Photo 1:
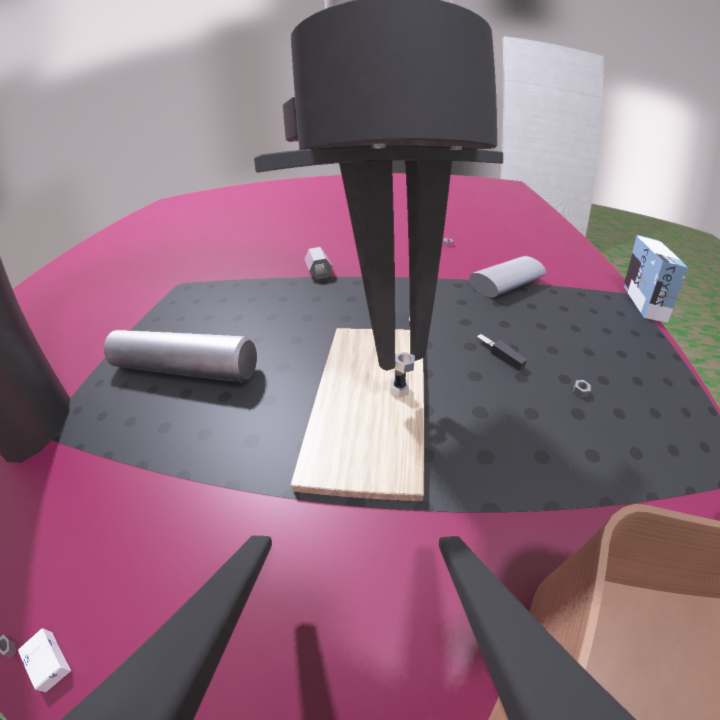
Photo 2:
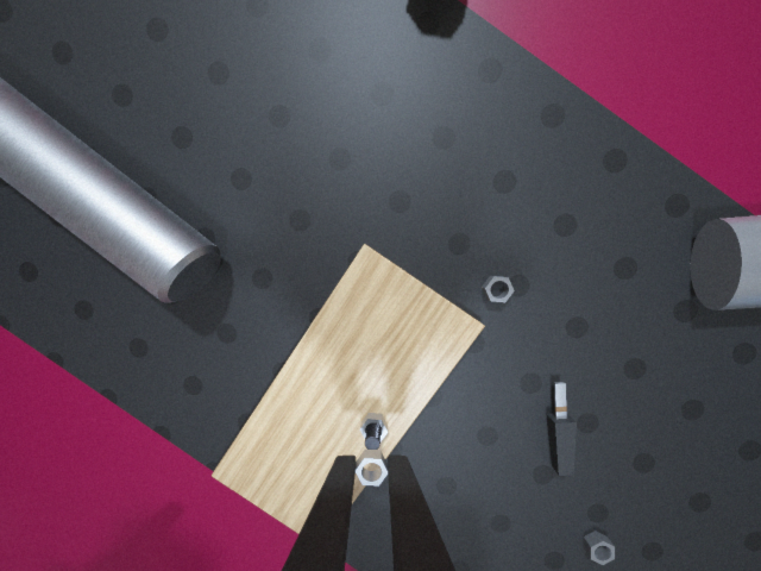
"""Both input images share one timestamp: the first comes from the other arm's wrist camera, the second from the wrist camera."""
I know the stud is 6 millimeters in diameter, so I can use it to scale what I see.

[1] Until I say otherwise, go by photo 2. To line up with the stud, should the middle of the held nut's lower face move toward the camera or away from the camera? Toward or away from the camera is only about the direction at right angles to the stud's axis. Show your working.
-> Photo 2: leading end at [371, 461], stud at [372, 444]
Photo 1: leading end at [403, 366], stud at [400, 371]
Let g be the gap along the axis, d the offset away from photo 2's camera, and s the offset to the right in photo 2
s ≈ 0.5 mm
In photo 2 it looks 5.5 mm out along the axis: 0.55 g + 0.83 d = 5.5
In photo 1 it looks 2.4 mm out along the axis: 0.76 g - 0.58 d + 0.29 s = 2.4
Solving: g = 5.3 mm, d = 3.1 mm
=> Toward

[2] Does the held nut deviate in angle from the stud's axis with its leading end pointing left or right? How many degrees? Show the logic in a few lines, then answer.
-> Leading end at [371, 461]
10 mm back along its center line: [371, 483]
If it were straight, that would be at [369, 483]
The difference has a component of 2.3 px right
At about 3.14 px/mm, that's 2.3 / 3.14 = 0.7 mm
Its tail end leans asin(0.7 / 10) = 4° that way, so its leading end points left
=> Left, 4°
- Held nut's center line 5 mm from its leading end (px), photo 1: [404, 358]
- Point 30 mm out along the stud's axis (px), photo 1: [400, 321]
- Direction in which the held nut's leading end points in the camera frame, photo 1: [0.00, 0.80, 0.60]
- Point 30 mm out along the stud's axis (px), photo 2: [364, 512]
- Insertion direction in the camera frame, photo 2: [0.06, -0.11, 0.99]
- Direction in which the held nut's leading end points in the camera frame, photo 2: [-0.02, -0.11, 0.99]
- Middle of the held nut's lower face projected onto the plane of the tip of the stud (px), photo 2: [372, 452]
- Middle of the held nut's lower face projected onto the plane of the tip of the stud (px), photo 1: [403, 374]
